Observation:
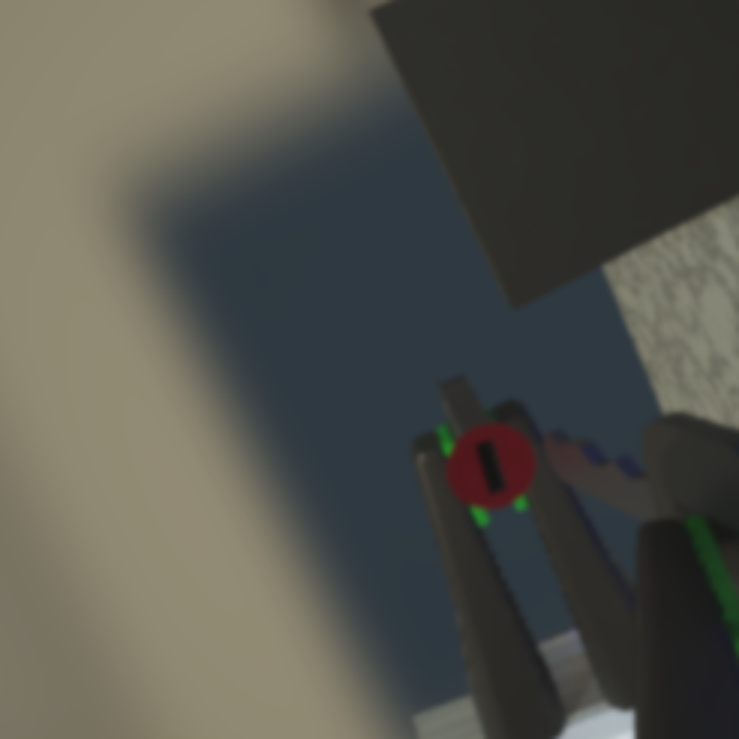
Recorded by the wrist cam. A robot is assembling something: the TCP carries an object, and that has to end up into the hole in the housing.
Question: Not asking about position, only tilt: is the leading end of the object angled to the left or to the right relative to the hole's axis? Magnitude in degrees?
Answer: 14.0 degrees left
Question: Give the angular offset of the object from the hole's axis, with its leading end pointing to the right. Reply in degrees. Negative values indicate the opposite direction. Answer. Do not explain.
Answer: -14.0
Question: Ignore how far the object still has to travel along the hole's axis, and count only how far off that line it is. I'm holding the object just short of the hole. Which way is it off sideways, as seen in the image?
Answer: Right.
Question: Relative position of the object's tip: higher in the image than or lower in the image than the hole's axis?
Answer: Higher
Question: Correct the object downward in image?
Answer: Yes
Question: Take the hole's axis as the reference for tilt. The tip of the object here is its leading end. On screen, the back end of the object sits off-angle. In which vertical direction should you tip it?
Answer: Down
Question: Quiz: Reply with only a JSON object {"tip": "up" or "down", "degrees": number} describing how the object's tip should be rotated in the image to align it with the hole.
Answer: {"tip": "up", "degrees": 4.0}
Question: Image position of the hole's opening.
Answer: (491, 467)
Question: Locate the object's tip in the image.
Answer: (551, 448)
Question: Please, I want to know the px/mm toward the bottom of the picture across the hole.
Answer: 5.9
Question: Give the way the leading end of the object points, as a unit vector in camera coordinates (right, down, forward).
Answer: [-0.38, -0.13, 0.91]
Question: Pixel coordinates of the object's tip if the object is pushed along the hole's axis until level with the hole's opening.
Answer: (550, 447)
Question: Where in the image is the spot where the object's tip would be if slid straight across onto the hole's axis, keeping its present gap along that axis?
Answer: (491, 468)
